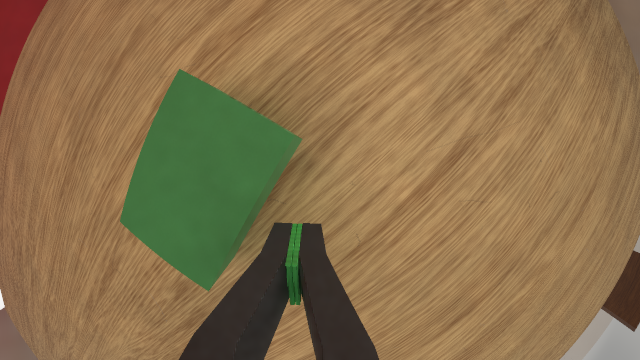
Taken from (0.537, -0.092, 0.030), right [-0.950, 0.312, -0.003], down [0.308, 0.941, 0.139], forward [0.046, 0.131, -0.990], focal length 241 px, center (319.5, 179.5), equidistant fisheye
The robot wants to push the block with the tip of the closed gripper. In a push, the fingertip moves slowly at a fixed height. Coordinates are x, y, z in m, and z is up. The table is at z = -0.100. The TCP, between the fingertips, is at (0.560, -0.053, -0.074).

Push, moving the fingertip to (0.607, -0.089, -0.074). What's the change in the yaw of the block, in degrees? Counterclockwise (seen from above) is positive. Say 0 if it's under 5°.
-21
